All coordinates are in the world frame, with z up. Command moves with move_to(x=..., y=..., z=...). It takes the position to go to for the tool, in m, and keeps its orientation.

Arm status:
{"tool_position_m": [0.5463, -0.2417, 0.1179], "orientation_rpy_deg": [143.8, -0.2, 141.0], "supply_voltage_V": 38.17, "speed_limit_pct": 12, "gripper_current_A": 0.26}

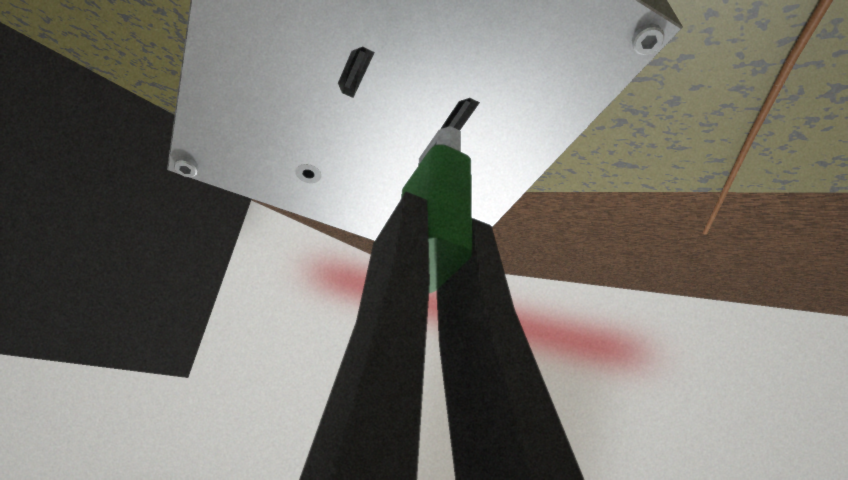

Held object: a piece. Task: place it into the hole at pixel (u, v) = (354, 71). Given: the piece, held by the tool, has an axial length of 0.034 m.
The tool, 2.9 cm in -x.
move_to(x=0.5173, y=-0.2417, z=0.1179)
